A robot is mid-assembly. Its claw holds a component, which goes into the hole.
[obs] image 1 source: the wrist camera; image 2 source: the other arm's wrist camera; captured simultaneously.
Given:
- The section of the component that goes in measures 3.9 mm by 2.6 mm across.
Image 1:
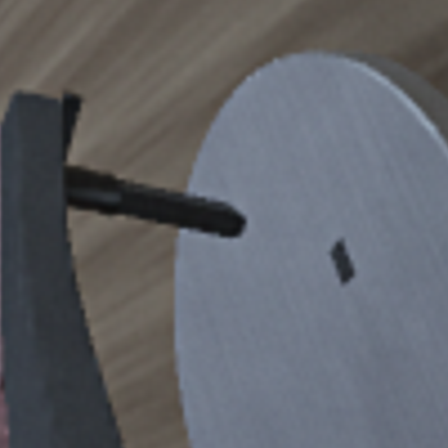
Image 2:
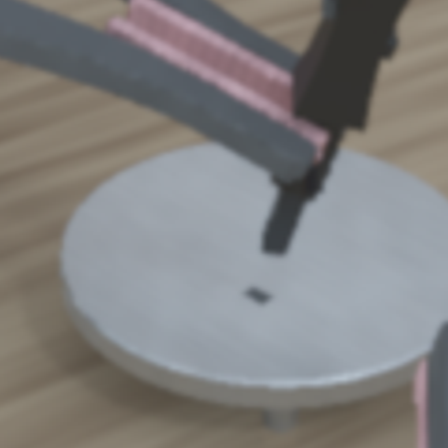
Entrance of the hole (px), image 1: (342, 262)
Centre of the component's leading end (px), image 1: (240, 223)
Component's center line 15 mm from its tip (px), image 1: (95, 191)
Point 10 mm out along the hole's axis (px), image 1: (253, 269)
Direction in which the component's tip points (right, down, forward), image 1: [0.97, 0.22, 0.13]
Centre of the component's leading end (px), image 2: (271, 251)
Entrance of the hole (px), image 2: (257, 295)
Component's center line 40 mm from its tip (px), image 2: (352, 37)
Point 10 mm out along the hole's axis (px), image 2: (259, 239)
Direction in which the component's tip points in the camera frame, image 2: [-0.26, 0.63, 0.73]
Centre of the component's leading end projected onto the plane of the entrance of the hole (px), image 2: (268, 313)
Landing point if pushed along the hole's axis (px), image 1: (338, 217)
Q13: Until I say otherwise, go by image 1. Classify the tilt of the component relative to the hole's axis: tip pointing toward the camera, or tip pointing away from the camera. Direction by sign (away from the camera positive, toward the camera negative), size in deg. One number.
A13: -8
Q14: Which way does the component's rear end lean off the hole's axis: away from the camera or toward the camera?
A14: Away
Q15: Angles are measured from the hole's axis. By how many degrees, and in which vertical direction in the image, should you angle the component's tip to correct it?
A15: 15° up
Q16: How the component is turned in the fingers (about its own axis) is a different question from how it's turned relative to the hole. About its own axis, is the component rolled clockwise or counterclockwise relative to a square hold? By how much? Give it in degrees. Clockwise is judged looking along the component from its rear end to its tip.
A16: Can't tell exactly from this view: probably between 4 degrees counterclockwise and 39 degrees counterclockwise. I'd look again from closer, or from another side.
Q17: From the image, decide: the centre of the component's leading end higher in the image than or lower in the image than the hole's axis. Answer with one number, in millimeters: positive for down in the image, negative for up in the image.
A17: -4.5
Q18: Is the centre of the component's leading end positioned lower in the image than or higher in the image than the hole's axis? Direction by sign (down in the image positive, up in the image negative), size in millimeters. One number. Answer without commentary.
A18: -4.5
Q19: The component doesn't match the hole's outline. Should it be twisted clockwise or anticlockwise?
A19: clockwise
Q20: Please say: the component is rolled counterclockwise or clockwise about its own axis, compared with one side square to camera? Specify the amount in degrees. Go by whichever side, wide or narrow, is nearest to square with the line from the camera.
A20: Hard to tell from this view: somewhere between 25 degrees clockwise and 24 degrees counterclockwise. I'd look again from closer, or from another side.
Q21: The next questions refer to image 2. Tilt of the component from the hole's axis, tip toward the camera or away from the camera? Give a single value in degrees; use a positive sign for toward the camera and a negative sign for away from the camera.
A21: -11
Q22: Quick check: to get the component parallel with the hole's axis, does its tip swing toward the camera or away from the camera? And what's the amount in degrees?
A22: Toward, 11 degrees
